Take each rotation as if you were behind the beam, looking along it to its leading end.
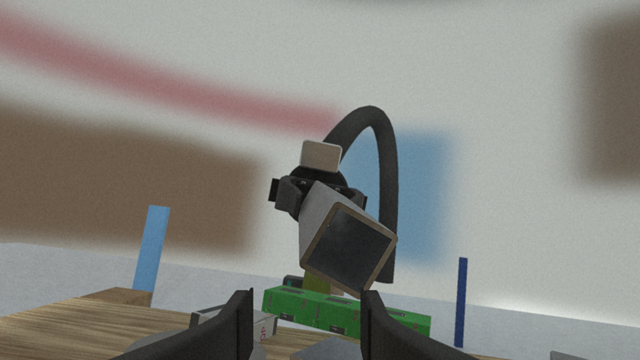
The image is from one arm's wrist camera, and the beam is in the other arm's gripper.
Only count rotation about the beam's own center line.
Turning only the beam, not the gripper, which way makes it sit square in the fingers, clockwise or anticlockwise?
Clockwise
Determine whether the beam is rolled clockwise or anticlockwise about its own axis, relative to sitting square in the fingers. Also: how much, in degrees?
19° anticlockwise
